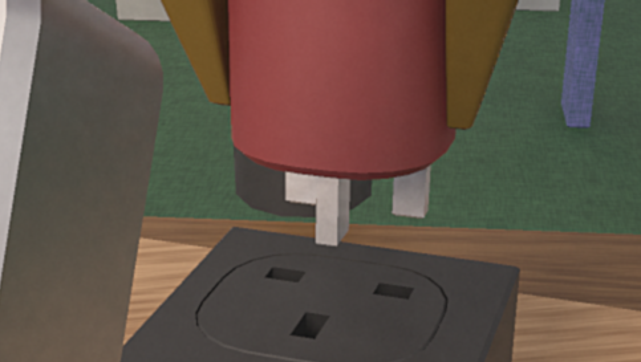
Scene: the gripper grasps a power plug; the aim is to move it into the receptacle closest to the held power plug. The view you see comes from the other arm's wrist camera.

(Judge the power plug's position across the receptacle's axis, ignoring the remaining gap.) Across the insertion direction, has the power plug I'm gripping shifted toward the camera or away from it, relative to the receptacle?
It has shifted away from the camera.
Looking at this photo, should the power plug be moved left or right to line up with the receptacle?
It should be moved left.
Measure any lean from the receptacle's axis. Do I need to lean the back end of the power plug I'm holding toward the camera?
Yes.
